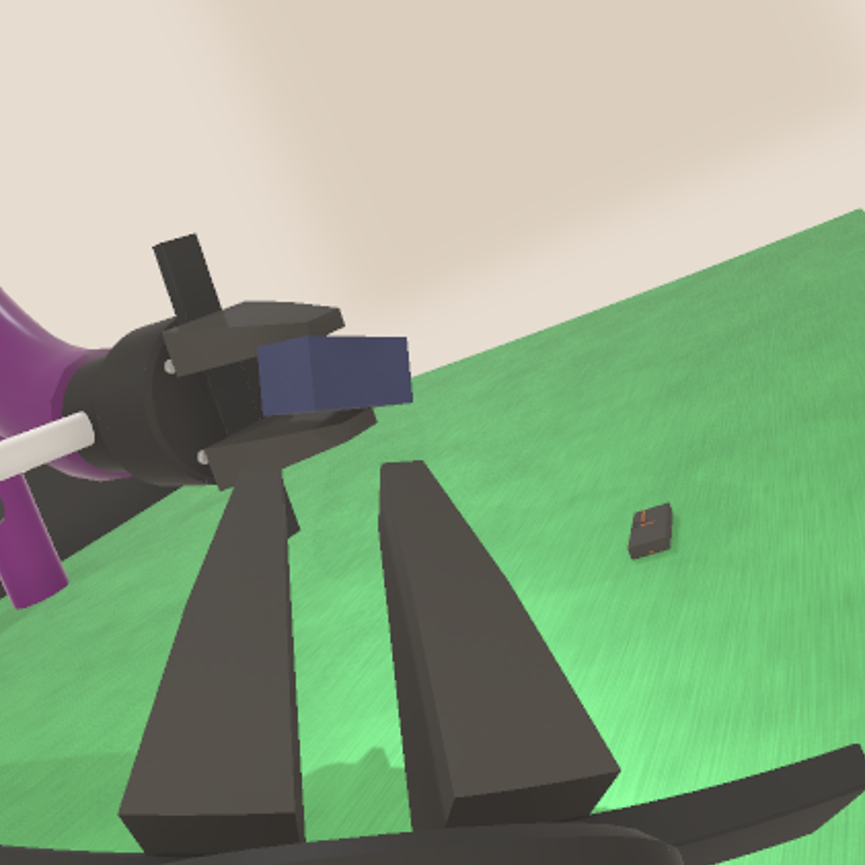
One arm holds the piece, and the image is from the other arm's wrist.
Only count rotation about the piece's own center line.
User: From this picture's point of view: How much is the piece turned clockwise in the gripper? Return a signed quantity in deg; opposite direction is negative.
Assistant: 18
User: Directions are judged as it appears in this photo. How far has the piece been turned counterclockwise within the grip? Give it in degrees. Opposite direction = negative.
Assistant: -18
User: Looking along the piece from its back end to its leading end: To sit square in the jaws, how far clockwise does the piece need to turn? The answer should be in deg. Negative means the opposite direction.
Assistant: 18
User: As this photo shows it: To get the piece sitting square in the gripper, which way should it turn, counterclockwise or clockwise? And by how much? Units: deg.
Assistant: 18 degrees counterclockwise
